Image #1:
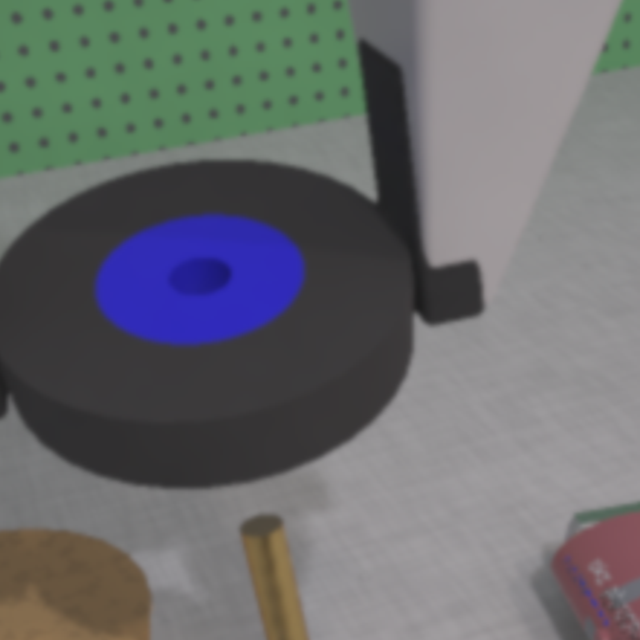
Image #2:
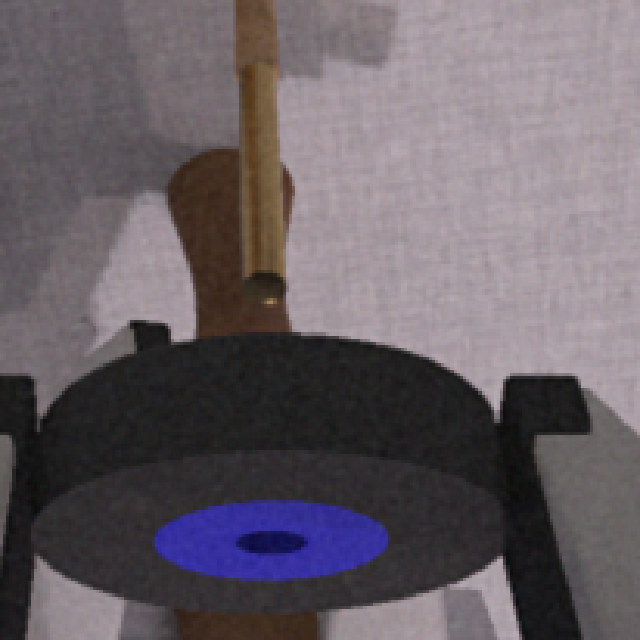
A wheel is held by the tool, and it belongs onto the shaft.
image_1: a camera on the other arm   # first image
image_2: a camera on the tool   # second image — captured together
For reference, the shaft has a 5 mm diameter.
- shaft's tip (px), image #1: (261, 525)
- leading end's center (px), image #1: (214, 349)
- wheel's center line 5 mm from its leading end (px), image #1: (207, 312)
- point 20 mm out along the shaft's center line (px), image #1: (223, 362)
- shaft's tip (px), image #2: (264, 288)
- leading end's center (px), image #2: (266, 429)
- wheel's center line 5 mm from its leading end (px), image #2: (269, 487)
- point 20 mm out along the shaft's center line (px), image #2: (270, 451)
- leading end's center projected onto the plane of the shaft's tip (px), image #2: (261, 265)
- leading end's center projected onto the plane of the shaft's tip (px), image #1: (252, 512)

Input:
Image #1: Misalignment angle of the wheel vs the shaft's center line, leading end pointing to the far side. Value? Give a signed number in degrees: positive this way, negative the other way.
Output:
17

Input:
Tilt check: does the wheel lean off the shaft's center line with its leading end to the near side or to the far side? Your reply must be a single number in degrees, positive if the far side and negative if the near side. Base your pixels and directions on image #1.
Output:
17

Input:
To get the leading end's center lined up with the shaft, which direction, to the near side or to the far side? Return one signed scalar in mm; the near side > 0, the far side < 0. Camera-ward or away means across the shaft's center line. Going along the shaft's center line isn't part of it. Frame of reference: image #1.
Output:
3

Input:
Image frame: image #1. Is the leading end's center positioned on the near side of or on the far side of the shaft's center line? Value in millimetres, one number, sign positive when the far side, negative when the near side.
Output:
3

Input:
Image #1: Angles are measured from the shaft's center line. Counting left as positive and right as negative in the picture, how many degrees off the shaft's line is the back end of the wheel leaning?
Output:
-2°

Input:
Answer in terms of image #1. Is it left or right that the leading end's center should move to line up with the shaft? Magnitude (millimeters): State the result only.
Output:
1 mm right

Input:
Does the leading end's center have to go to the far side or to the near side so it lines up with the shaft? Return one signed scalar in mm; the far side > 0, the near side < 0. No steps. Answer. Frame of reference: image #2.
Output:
3

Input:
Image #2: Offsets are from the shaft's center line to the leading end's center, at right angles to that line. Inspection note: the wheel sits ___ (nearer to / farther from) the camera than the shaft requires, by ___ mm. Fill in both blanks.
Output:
Nearer to, 3 mm
